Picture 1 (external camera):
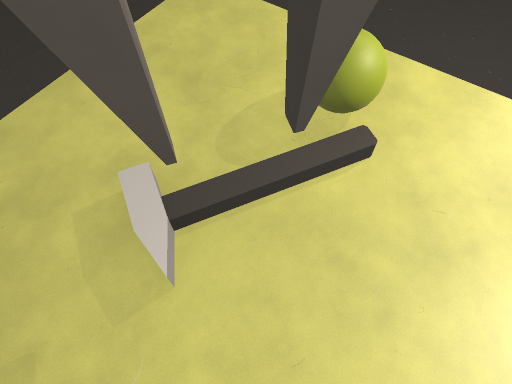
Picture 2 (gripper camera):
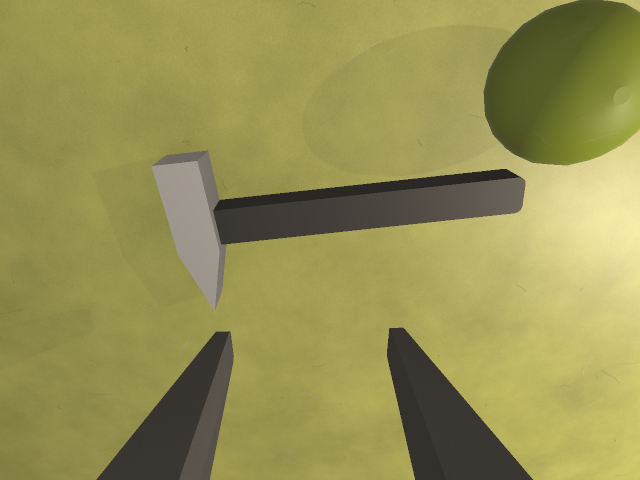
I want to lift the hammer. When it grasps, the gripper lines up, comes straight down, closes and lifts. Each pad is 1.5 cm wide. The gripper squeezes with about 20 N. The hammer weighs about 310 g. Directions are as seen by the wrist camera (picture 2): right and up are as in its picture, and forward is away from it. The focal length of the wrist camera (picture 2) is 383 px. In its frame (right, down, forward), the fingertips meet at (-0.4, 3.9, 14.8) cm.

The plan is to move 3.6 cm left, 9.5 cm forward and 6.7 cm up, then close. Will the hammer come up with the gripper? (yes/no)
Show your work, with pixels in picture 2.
Open fingertips: (210, 196) and (305, 195)
Their height above the table: -2.4 cm
Way in: a finger hits the hammer at (188, 216).
Answer: no

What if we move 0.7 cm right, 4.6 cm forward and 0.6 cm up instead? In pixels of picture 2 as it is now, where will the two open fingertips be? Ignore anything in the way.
(266, 308) and (385, 306)

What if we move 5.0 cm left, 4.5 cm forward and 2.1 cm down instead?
(153, 361) and (273, 359)

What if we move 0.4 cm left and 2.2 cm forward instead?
(235, 330) and (370, 327)

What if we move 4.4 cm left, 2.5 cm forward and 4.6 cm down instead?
(146, 430) and (280, 427)

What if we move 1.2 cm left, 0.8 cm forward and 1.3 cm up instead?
(207, 307) and (354, 304)

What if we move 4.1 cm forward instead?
(251, 321) and (373, 318)

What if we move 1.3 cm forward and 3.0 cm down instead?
(239, 408) and (382, 404)
